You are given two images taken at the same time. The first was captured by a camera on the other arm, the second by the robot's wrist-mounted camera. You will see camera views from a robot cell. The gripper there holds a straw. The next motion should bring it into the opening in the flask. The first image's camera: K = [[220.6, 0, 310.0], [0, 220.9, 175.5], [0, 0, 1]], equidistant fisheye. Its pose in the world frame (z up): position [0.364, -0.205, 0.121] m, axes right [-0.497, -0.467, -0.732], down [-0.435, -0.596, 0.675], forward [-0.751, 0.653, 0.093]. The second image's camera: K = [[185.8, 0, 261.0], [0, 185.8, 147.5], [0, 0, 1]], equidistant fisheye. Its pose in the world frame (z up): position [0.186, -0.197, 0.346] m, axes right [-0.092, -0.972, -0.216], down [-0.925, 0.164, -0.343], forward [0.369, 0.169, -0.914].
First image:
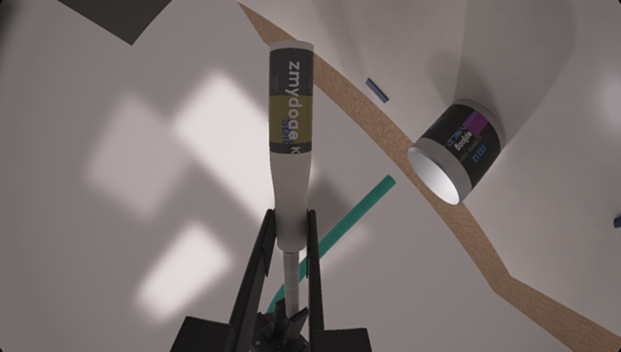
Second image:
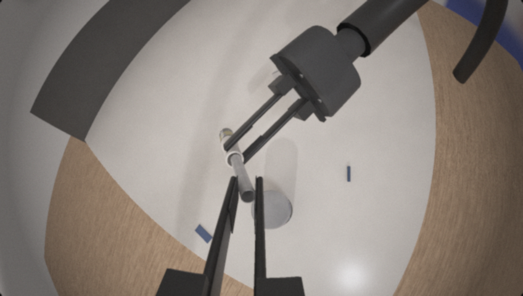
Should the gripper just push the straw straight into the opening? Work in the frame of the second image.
Yes. It's lined up and straight, so push it straight in.
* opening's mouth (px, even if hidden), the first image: (291, 244)
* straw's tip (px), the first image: (290, 248)
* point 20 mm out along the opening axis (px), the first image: (292, 266)
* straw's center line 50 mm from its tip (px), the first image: (292, 298)
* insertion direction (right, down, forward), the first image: [0.02, -0.95, -0.31]
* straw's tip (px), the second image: (235, 159)
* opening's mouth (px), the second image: (234, 160)
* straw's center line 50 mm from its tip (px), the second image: (243, 181)
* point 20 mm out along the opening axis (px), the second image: (237, 167)
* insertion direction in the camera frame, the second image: [-0.25, -0.29, 0.92]
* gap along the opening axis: 2.5 mm
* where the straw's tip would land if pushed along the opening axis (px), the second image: (235, 158)
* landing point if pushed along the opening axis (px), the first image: (290, 245)
